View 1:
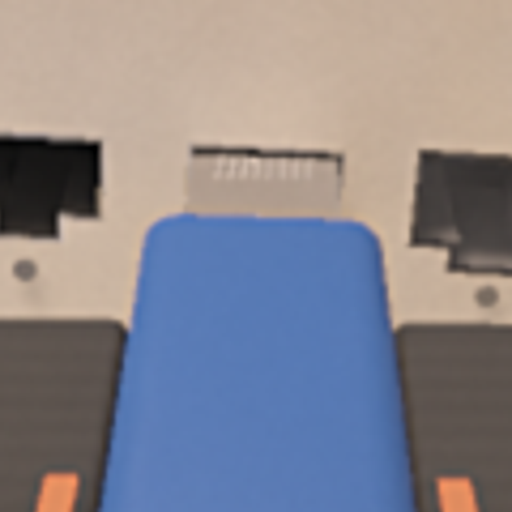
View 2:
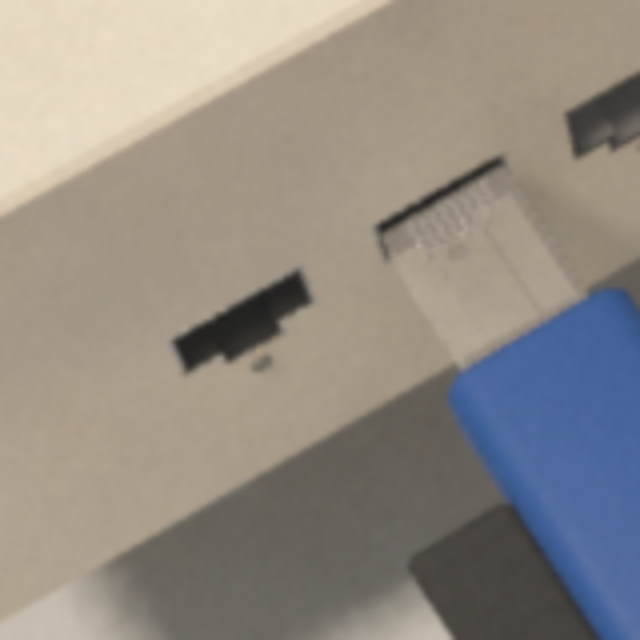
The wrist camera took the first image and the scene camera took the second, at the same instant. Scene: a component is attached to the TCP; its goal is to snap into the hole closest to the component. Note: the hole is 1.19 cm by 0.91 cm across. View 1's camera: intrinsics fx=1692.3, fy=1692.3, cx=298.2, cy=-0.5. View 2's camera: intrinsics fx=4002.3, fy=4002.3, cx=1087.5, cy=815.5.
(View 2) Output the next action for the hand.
It's lined up and straight, so guide it straight in.
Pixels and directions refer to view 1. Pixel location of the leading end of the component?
[262, 193]
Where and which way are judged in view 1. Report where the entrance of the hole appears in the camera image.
[263, 189]
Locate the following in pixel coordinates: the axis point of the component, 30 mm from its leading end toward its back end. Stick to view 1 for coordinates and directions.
[259, 404]
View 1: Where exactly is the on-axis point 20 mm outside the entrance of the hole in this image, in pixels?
[262, 317]
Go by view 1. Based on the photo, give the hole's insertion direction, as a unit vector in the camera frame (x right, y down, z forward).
[-0.01, -0.34, 0.94]
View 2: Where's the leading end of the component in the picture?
[447, 214]
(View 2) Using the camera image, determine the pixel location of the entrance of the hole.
[443, 207]
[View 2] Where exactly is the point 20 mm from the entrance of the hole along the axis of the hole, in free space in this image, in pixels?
[567, 396]
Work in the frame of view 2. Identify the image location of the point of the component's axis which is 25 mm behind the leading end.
[602, 451]
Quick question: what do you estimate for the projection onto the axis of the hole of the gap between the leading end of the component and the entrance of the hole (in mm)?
0.7 mm
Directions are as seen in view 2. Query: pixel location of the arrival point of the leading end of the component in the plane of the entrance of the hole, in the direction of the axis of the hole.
[442, 208]
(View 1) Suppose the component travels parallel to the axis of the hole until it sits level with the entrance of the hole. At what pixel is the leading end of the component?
[262, 189]
